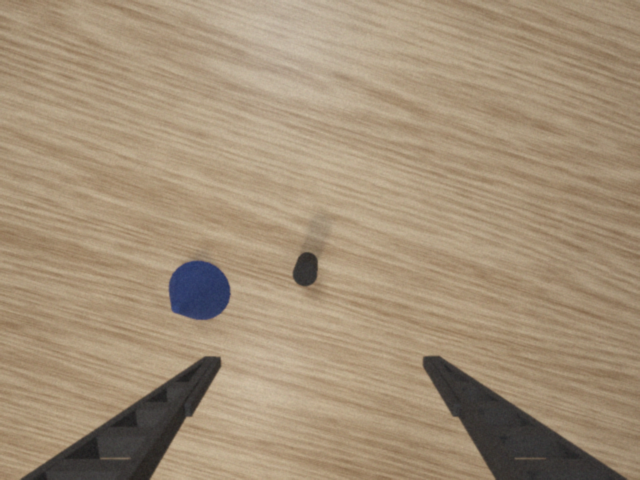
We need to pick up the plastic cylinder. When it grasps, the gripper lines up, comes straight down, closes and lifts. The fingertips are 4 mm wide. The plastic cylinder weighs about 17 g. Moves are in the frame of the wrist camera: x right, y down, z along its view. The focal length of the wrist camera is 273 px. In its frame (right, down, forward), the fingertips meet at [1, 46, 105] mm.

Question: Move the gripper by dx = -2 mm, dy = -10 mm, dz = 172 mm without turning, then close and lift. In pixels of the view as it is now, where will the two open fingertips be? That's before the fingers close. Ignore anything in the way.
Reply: [280, 276] and [356, 275]

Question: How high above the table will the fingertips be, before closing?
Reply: 19 mm

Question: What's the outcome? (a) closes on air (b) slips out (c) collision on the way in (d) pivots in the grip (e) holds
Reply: b
